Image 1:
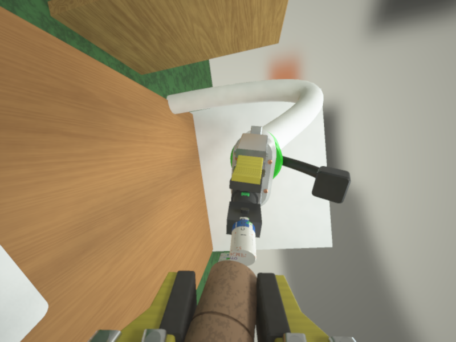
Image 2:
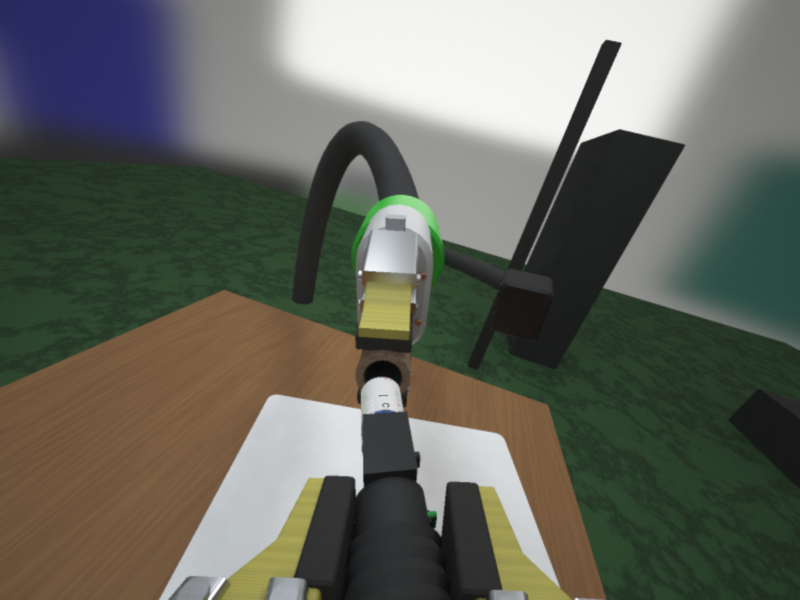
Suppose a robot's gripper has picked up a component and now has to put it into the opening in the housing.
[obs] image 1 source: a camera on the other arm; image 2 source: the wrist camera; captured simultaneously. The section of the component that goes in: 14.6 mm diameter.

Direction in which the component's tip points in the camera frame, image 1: [-0.10, 0.48, -0.87]
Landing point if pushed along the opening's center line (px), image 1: (238, 280)
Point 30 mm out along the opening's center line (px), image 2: (374, 429)
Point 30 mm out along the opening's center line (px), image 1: (242, 237)
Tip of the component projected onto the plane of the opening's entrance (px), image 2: (383, 372)
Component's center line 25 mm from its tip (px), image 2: (385, 450)
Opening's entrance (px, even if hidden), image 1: (233, 279)
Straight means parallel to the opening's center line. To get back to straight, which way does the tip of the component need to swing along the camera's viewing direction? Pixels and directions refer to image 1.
Toward the camera
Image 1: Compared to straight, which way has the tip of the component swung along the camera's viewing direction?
Away from the camera
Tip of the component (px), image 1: (242, 258)
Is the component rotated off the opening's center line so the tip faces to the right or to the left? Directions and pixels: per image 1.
Right
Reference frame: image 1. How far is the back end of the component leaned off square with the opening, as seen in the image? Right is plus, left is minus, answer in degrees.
-8°
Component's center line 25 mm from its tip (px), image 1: (243, 224)
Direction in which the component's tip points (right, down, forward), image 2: [-0.12, -0.44, 0.89]
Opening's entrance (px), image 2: (382, 377)
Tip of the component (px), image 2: (380, 391)
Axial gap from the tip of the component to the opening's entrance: 13.3 mm
